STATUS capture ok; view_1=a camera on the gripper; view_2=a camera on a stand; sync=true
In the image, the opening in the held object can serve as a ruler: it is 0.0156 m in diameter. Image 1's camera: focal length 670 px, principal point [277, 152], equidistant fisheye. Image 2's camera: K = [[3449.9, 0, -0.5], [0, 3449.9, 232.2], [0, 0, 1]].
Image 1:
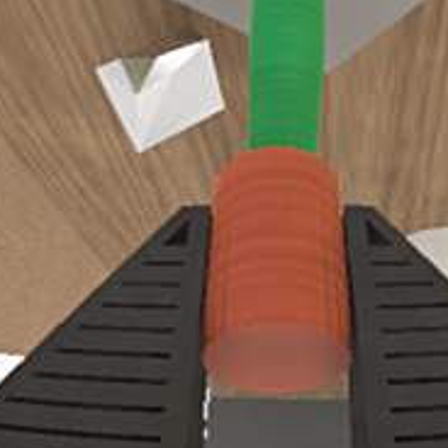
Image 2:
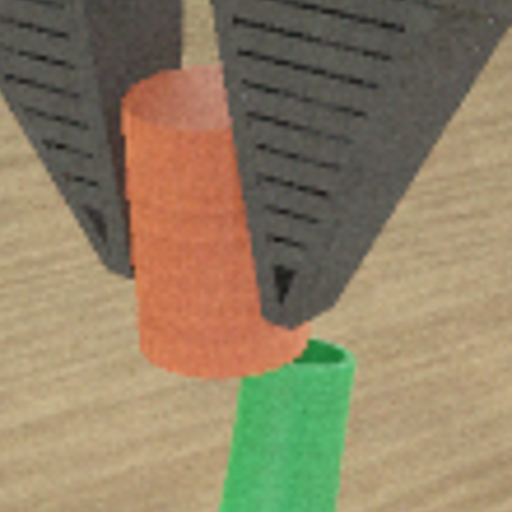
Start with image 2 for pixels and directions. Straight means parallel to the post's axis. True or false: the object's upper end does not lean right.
true
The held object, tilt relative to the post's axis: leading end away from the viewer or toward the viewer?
Away
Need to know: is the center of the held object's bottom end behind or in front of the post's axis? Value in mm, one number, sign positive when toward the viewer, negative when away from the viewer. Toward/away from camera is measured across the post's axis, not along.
+12.9
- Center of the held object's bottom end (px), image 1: [277, 190]
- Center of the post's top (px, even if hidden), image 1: [280, 212]
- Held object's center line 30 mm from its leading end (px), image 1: [277, 352]
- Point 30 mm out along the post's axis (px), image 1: [273, 369]
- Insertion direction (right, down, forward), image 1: [0.04, -0.85, 0.53]
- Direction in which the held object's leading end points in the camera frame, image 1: [0.00, -0.70, 0.71]
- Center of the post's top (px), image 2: [300, 350]
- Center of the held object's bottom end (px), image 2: [224, 340]
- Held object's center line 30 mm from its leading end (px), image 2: [210, 109]
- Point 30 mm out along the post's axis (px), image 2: [334, 116]
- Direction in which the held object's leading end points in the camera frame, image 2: [0.08, 0.91, 0.41]
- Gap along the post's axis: 3.8 mm
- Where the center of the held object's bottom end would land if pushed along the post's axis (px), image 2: [220, 371]
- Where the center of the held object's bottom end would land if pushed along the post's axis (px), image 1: [278, 170]
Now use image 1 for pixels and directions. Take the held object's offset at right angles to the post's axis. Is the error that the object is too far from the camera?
No
